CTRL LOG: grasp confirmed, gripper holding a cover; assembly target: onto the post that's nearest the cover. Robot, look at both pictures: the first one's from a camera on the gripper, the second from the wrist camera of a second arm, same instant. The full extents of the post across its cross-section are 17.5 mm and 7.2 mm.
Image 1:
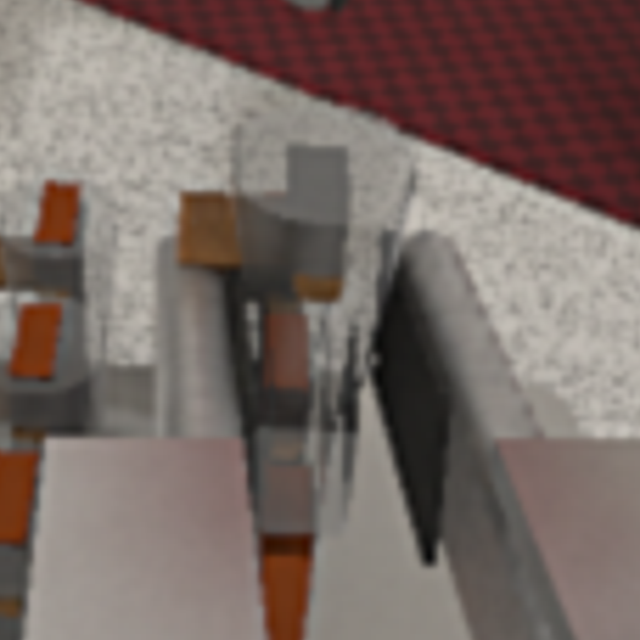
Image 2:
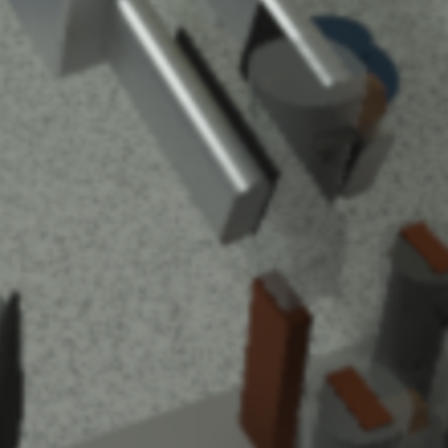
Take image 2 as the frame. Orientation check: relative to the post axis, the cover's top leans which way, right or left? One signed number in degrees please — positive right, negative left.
0

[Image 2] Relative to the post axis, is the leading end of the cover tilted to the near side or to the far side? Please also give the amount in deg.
0 degrees

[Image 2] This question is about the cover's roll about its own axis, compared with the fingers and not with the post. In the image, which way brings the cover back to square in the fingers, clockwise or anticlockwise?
anticlockwise

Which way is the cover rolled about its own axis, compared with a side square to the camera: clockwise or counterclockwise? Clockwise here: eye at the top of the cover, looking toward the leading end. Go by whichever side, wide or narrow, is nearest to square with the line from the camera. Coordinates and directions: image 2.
Counterclockwise
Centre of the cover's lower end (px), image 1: (292, 467)
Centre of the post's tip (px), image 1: (288, 509)
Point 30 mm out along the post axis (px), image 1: (301, 365)
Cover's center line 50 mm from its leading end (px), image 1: (320, 197)
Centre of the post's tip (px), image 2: (282, 296)
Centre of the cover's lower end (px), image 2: (285, 268)
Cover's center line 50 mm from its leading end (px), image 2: (305, 92)
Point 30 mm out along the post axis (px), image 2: (294, 201)
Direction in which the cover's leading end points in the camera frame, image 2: [0.01, 0.71, 0.71]
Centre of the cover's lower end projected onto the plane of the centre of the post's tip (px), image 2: (282, 296)
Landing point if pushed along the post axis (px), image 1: (289, 509)

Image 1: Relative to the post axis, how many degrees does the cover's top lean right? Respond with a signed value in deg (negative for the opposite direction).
0
